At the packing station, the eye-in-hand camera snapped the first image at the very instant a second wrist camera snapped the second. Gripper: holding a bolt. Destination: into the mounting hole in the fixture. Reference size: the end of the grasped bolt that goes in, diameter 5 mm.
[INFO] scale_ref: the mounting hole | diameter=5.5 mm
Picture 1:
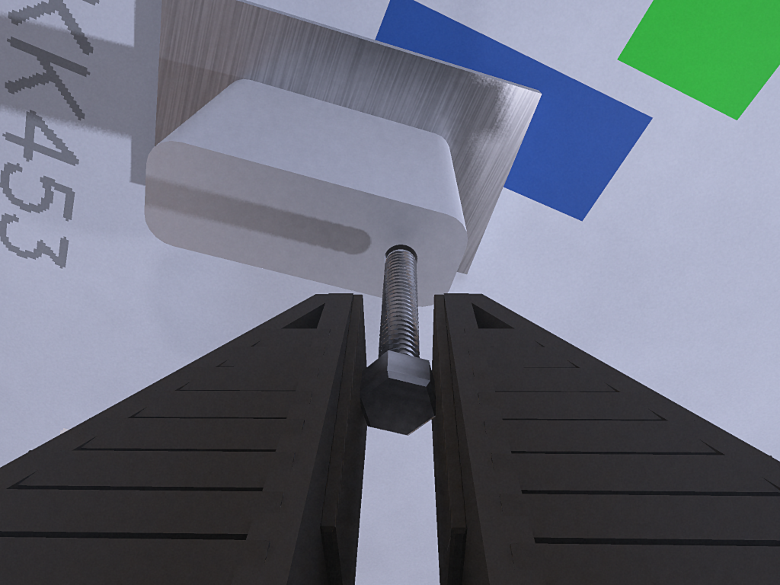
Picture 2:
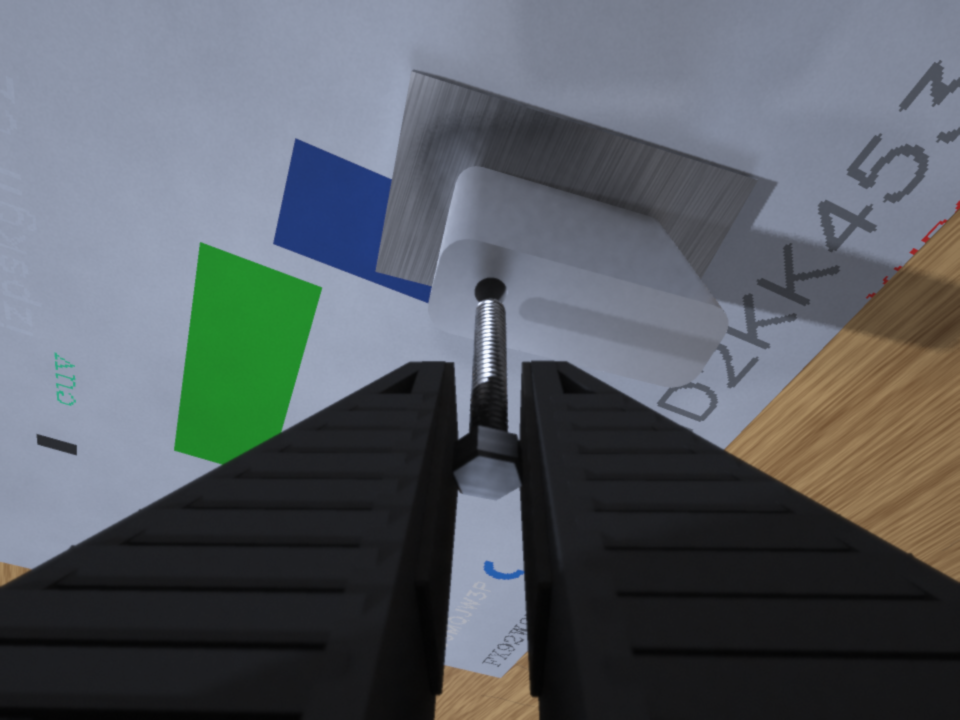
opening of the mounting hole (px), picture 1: (400, 259)
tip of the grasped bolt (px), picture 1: (400, 262)
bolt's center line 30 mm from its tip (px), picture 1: (398, 382)
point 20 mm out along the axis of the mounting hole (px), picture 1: (399, 332)
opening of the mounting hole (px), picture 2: (490, 292)
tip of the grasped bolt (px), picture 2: (490, 310)
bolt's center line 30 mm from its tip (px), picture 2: (488, 450)
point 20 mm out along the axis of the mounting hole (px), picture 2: (489, 361)
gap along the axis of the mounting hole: 4 mm
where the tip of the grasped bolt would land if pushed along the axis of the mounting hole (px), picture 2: (490, 299)
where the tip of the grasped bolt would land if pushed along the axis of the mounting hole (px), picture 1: (400, 251)
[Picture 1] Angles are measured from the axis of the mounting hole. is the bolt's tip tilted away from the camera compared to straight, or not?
yes
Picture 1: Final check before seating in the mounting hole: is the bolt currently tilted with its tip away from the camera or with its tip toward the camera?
It is tilted with its tip 4° away from the camera.
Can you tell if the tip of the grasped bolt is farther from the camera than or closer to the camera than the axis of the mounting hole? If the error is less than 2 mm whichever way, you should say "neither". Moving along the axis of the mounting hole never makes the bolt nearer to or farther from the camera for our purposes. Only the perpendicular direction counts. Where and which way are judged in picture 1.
neither
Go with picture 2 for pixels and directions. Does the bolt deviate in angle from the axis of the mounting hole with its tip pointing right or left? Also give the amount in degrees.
0 deg
